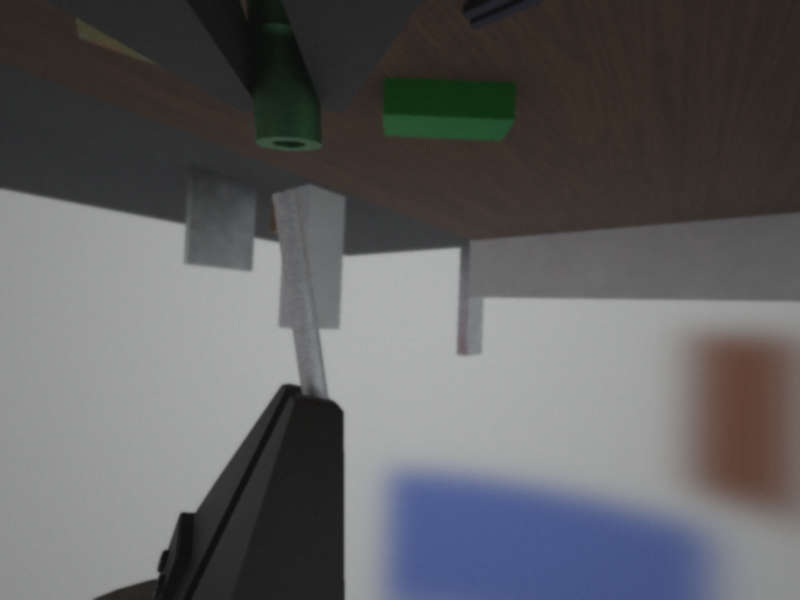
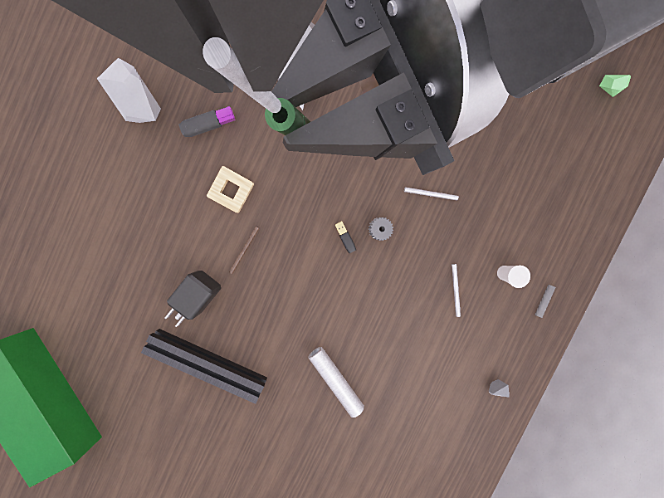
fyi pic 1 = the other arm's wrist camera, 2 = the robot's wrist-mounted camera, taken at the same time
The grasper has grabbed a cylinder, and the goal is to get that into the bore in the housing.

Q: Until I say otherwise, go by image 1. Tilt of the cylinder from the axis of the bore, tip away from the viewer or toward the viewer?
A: away

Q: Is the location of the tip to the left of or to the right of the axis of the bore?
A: left

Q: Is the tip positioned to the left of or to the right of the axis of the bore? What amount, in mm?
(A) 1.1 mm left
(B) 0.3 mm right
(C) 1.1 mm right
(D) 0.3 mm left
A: A

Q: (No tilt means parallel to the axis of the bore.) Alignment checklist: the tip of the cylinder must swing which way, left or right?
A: right

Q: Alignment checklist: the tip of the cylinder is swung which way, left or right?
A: left

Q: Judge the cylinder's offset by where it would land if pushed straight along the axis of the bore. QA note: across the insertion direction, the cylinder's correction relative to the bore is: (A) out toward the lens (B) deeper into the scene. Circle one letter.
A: B
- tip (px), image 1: (285, 194)
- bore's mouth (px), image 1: (289, 144)
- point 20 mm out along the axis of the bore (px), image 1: (294, 253)
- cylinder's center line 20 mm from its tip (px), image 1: (301, 301)
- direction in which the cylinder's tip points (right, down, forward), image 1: [-0.12, -0.99, -0.10]
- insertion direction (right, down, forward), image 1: [0.00, -0.98, -0.18]
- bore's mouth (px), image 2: (279, 114)
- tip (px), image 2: (274, 105)
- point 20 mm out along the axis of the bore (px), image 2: (261, 101)
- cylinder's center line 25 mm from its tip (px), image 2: (257, 90)
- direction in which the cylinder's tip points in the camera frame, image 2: [0.01, -0.27, 0.96]
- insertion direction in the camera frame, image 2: [0.13, -0.20, 0.97]
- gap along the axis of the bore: 9.0 mm
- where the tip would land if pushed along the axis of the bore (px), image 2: (281, 111)
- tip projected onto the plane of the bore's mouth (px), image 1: (283, 143)
